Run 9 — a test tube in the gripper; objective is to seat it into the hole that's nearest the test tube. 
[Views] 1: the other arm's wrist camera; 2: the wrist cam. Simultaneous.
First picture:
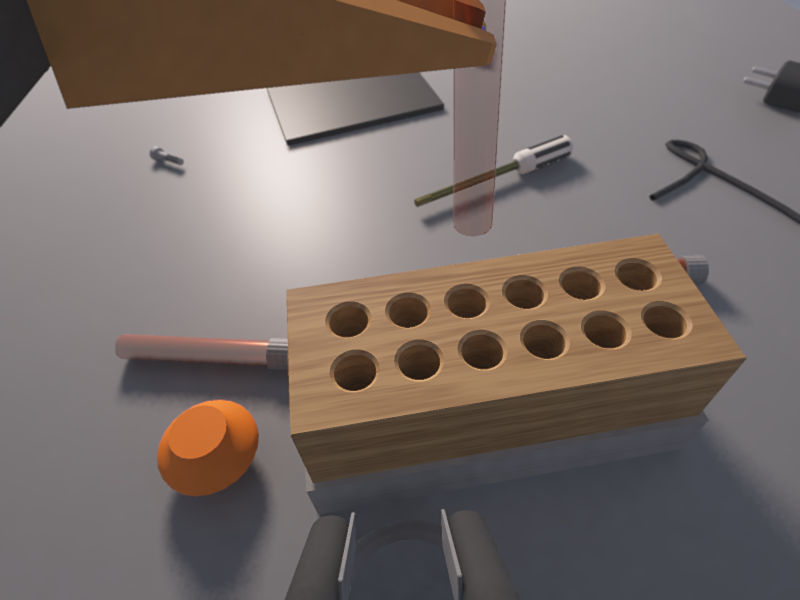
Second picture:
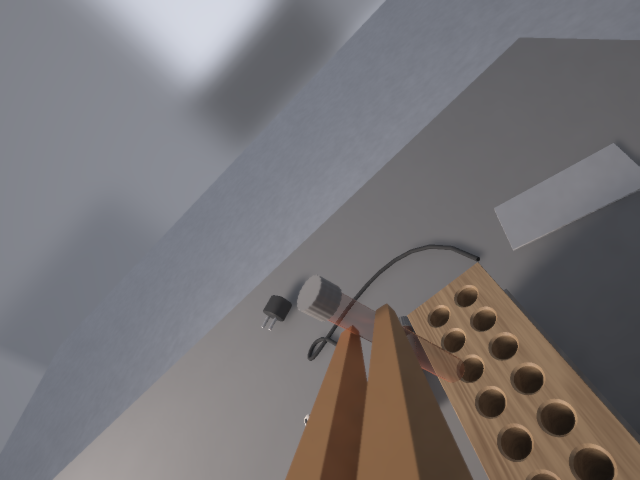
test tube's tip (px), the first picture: (472,226)
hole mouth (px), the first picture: (466,300)
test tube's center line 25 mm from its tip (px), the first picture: (475,150)
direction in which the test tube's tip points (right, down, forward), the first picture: [0.07, 0.75, 0.66]
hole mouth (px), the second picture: (490,401)
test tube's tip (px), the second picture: (454,370)
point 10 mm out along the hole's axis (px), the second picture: (480,394)
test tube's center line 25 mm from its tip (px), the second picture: (418,350)
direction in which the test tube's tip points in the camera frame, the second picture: [0.78, 0.48, 0.41]
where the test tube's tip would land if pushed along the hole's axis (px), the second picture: (492,401)
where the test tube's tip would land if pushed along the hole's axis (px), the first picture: (466,302)

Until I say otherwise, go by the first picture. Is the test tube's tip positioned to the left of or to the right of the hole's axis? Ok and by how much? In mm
0.1 mm left

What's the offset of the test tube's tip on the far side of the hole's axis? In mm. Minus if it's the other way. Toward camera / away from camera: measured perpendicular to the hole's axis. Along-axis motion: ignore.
-1.0

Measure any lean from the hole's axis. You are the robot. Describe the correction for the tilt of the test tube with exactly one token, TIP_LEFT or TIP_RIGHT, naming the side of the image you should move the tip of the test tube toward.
TIP_LEFT

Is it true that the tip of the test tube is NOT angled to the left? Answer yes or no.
yes

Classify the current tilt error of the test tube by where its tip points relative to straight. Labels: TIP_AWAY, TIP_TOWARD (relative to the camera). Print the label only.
TIP_TOWARD

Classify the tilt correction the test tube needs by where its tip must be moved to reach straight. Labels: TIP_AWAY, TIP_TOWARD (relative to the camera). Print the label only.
TIP_AWAY

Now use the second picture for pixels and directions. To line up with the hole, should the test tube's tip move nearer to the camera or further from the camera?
further

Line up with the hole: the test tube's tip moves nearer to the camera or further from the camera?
further
